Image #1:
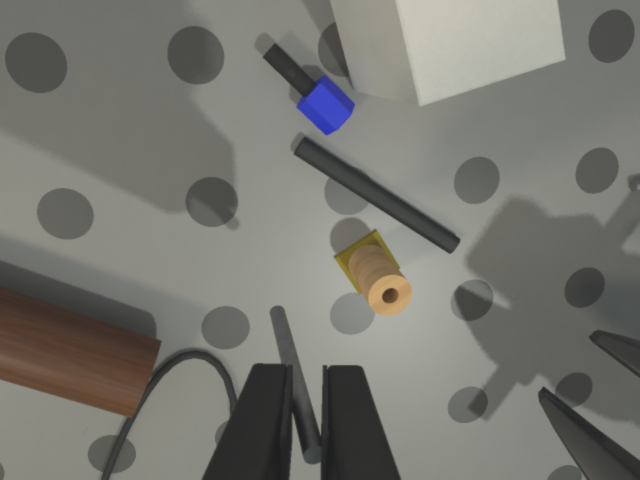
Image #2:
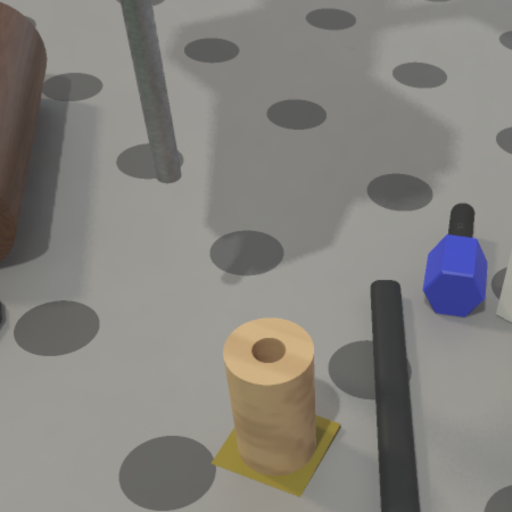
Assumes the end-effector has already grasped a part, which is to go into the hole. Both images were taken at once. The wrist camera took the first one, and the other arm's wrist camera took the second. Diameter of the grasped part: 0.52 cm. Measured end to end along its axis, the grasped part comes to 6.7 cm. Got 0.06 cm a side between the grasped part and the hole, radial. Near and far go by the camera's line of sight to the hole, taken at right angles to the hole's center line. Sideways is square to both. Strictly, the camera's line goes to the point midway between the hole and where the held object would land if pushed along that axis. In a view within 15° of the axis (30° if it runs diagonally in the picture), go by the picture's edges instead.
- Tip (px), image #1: (277, 312)
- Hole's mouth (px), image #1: (390, 295)
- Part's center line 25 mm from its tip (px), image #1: (287, 353)
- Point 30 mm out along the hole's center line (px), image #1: (419, 338)
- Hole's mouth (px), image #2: (268, 350)
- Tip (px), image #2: (168, 175)
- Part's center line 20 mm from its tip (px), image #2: (151, 82)
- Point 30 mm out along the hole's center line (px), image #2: (257, 221)
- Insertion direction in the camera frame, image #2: [-0.03, 0.59, 0.80]
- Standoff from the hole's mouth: 10.8 mm
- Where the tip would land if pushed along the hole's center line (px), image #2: (176, 218)
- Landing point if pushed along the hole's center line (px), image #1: (273, 297)
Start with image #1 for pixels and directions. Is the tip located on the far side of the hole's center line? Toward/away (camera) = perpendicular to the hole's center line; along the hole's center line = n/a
No
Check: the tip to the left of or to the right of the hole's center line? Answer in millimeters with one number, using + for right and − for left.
-38.3
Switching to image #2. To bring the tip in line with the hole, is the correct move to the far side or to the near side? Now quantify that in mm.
Near side, 41.0 mm
